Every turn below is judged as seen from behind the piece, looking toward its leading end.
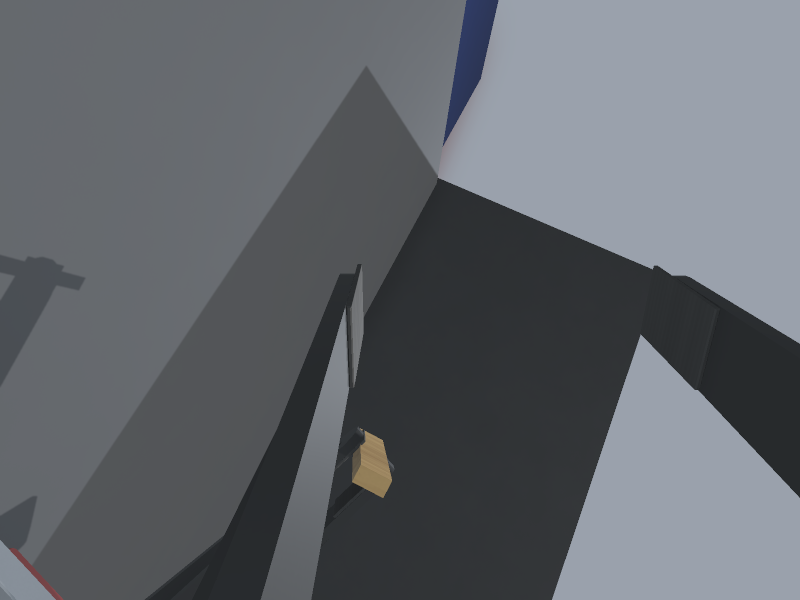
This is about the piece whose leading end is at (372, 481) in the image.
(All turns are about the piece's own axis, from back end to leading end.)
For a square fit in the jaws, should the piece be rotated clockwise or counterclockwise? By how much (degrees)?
counterclockwise, 20°
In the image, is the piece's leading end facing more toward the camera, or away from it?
toward
